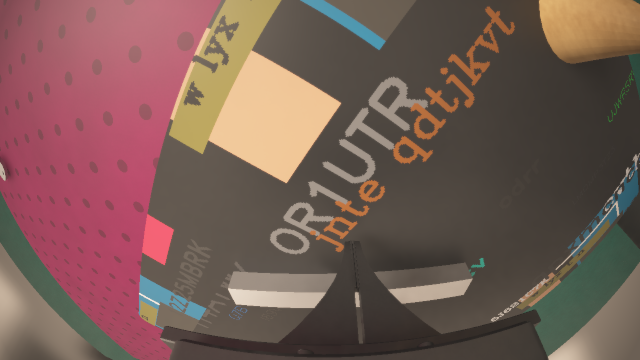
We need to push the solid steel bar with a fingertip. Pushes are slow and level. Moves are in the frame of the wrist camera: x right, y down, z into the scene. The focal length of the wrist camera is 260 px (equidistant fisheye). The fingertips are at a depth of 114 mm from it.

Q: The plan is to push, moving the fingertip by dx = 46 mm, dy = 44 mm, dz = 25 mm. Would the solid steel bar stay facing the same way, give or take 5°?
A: No
